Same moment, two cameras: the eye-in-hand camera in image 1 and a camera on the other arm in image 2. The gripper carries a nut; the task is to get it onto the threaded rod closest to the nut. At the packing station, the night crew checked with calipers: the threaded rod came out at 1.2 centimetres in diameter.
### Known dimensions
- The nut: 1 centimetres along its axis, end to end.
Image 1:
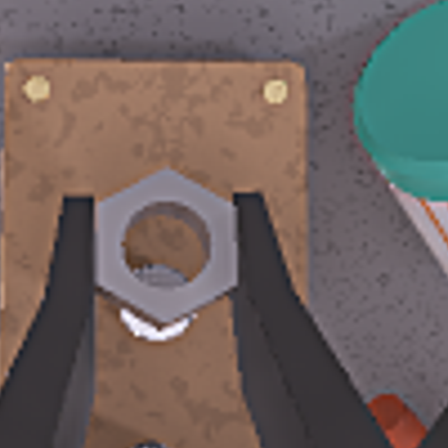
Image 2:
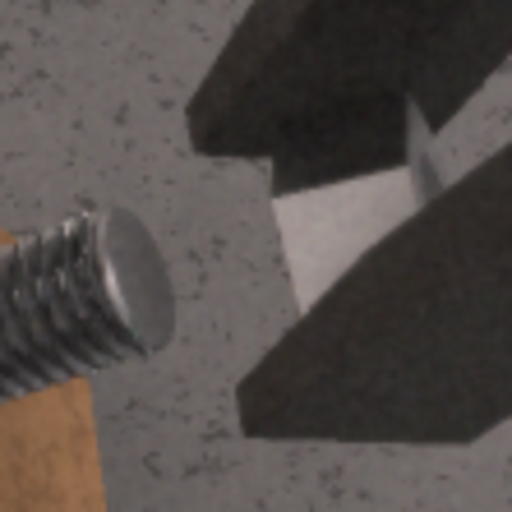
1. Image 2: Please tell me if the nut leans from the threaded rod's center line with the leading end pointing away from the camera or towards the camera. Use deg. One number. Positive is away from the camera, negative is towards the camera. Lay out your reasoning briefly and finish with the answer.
If it were straight, the nut would be seen about 72° from end-on
It's seen about 79° from end-on
Its tail end leans 79 - 72 = 7° away from the camera, so its leading end points towards the camera
=> -7

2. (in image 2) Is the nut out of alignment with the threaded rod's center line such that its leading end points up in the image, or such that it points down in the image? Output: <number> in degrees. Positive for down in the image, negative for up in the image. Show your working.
Leading end at (309, 263)
10 mm back along its center line: (440, 233)
If it were straight, that would be at (433, 219)
The difference has a component of 15.3 px down in the image
At about 13.54 px/mm, that's 15.3 / 13.54 = 1.1 mm
Its tail end leans asin(1.1 / 10) = 6° that way, so its leading end points up in the image
=> -6

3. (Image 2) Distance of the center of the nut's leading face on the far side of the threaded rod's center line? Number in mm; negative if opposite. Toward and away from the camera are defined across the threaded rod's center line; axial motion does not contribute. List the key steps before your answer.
Leading end at (309, 263), threaded rod at (141, 274)
Gap along the axis ≈ 10.6 mm
Pushed straight on, it lands at (184, 308)
Its miss has a component of 28.7 px away from the camera
Scale that way ≈ 4.7 px/mm
Offset = 28.7 / 4.7 = 6.1 mm
=> 6.1

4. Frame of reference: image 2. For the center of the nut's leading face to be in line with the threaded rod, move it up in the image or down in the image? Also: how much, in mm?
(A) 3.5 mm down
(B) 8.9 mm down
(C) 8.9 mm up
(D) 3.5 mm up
D
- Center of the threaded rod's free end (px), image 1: (157, 303)
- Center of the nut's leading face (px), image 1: (161, 257)
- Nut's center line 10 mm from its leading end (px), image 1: (166, 244)
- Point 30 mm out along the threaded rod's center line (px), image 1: (165, 309)
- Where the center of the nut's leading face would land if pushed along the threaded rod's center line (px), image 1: (158, 257)
